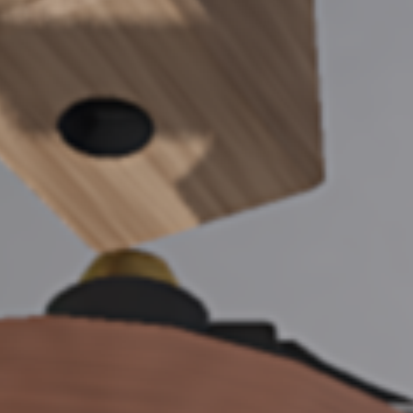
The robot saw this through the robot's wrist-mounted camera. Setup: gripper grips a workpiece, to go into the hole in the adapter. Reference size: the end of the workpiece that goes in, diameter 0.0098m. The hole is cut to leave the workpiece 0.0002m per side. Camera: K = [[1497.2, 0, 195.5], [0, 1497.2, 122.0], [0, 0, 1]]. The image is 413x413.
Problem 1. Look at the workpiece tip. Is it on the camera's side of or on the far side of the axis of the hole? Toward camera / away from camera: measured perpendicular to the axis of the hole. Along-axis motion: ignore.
camera's side
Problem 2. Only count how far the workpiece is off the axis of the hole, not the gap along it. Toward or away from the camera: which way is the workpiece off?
Toward the camera
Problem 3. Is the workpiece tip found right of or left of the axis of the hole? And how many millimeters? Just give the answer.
right, 3.0 mm
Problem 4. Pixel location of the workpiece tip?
(129, 272)
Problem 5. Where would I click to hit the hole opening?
(105, 128)
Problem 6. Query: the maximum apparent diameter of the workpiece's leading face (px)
83 px
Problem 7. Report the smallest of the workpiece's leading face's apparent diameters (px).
47 px
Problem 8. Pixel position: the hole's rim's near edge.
(107, 95)
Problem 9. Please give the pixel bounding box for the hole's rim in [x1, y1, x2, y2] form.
[56, 95, 155, 159]
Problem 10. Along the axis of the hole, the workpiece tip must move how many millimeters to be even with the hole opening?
19.2 mm
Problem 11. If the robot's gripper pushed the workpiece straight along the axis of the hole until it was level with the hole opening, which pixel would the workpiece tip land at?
(136, 116)
